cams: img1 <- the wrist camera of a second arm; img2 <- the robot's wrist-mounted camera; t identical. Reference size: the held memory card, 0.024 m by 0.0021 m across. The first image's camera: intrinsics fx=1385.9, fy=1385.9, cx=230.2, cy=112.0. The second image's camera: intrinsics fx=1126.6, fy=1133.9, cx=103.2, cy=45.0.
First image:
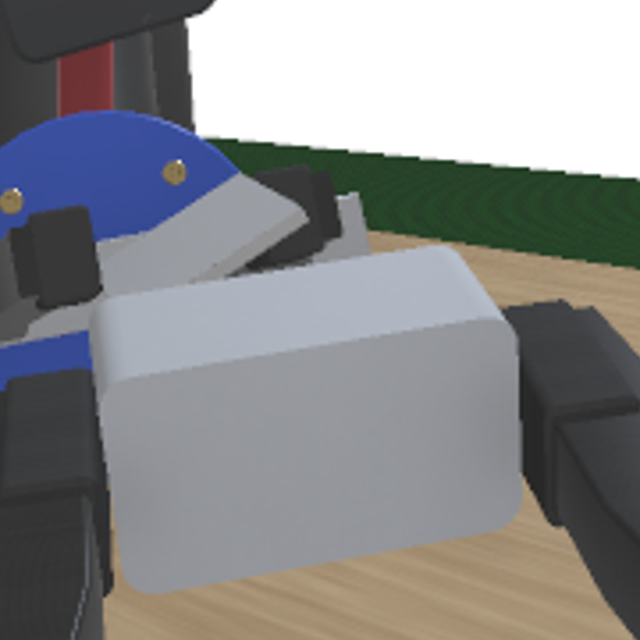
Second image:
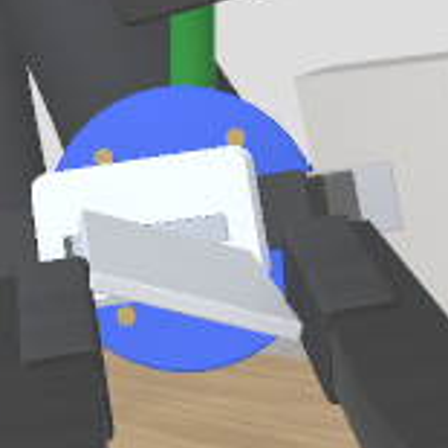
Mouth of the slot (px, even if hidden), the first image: [292, 378]
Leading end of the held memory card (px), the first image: [219, 271]
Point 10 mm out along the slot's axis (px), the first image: [273, 329]
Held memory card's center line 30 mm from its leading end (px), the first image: [173, 228]
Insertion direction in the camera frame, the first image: [0.15, 0.33, -0.93]
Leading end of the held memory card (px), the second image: [164, 236]
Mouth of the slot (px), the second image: [145, 238]
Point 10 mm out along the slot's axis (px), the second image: [143, 239]
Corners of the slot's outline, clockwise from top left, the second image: [62, 237], [225, 212], [230, 240], [66, 264]
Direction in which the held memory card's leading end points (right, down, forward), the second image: [-0.06, -0.07, 1.00]
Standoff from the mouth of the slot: 25.1 mm
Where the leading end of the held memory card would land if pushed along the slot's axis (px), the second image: [167, 235]
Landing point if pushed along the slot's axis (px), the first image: [257, 384]

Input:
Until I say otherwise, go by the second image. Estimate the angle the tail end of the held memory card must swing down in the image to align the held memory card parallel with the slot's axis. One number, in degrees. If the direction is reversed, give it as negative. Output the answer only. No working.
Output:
-13

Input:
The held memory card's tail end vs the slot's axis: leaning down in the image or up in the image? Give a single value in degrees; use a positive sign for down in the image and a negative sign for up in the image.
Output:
13

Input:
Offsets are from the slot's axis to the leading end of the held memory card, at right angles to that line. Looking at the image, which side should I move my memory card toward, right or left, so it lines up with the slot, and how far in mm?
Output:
Left, 3.5 mm

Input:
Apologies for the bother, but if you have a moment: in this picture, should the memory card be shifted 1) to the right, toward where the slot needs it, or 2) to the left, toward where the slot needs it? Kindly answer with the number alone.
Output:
2

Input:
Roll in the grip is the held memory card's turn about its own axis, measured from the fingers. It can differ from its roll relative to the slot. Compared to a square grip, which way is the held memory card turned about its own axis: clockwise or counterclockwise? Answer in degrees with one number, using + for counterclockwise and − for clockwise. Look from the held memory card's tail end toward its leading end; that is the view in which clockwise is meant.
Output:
-23

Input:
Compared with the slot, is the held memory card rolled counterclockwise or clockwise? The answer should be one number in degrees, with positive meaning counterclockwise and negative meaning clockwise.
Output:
-23

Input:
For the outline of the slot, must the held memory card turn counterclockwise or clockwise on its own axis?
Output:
Counterclockwise

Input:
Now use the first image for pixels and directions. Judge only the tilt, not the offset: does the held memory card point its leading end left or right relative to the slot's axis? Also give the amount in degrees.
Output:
Right, 8 deg
